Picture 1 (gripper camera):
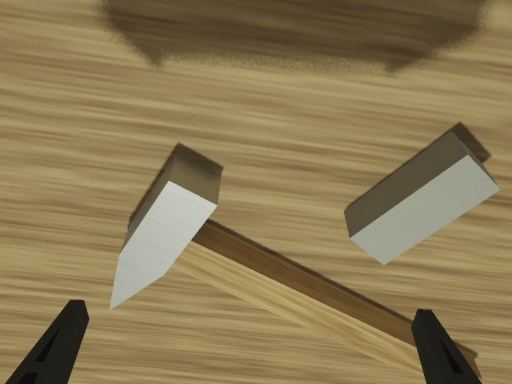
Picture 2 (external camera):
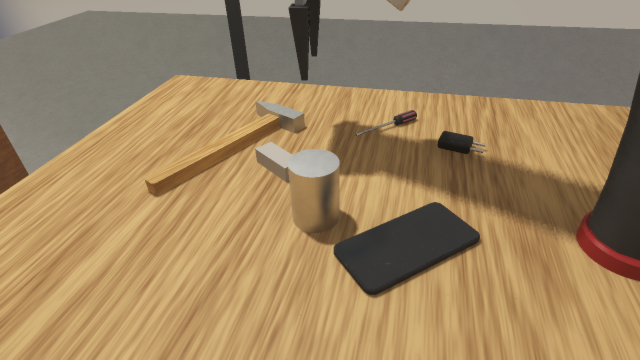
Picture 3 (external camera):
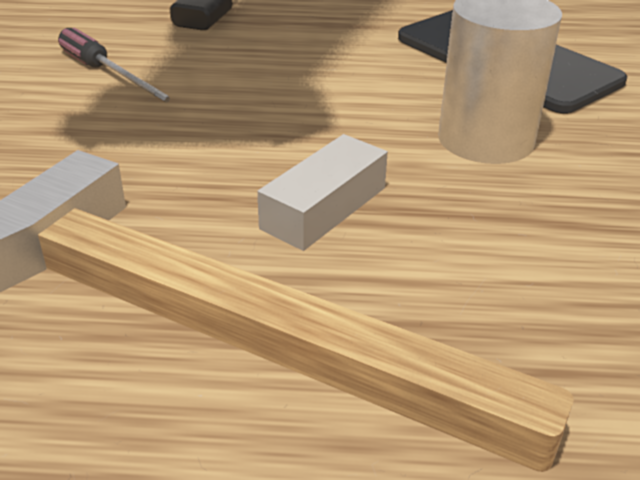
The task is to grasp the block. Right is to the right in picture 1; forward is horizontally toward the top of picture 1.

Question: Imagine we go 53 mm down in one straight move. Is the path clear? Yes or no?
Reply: Yes
